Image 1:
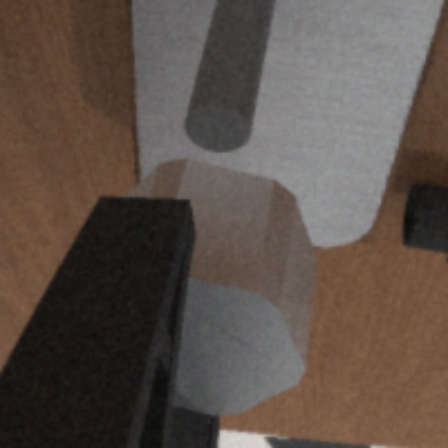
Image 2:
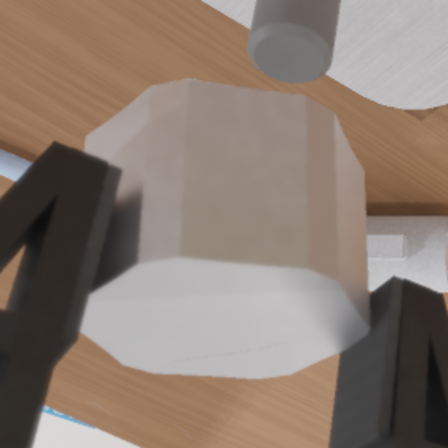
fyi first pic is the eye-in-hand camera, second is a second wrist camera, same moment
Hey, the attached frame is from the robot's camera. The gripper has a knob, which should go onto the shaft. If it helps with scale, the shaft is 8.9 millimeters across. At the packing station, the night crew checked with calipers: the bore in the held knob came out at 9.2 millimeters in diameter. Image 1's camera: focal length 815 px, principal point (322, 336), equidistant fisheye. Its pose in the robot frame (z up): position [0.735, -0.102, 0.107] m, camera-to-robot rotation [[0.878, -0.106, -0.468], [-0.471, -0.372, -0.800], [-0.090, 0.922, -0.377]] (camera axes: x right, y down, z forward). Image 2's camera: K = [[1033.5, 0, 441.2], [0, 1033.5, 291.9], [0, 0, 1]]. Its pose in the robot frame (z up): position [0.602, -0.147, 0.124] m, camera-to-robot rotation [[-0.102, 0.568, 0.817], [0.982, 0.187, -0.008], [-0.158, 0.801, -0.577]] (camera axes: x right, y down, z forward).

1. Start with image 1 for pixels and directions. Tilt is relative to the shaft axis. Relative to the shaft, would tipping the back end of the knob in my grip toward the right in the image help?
Yes
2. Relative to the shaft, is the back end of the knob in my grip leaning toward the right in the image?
No
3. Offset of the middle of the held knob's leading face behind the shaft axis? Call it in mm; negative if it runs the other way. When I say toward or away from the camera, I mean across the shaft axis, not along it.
+3
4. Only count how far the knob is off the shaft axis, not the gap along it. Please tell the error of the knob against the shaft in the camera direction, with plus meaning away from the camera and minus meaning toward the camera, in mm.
+3 mm
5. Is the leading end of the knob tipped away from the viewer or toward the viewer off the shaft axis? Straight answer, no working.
away
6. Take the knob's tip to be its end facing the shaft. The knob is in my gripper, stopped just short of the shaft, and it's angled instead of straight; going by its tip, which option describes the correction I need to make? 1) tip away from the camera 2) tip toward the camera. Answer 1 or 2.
2
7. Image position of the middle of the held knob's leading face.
(212, 238)
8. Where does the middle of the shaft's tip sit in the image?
(216, 133)
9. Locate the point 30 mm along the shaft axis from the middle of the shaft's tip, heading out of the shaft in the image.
(177, 332)
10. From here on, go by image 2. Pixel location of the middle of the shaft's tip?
(288, 59)
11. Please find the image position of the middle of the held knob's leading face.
(228, 161)
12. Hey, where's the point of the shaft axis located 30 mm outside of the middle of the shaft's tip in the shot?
(244, 311)
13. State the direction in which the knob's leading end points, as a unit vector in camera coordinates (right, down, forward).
[-0.07, -0.90, 0.44]
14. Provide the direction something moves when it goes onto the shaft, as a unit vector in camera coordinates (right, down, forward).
[0.05, -0.86, 0.51]
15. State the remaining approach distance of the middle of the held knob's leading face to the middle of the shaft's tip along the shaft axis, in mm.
14 mm
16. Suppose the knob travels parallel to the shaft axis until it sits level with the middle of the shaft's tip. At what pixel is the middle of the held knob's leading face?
(250, 51)
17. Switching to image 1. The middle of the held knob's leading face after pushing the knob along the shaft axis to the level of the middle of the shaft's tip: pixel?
(228, 153)
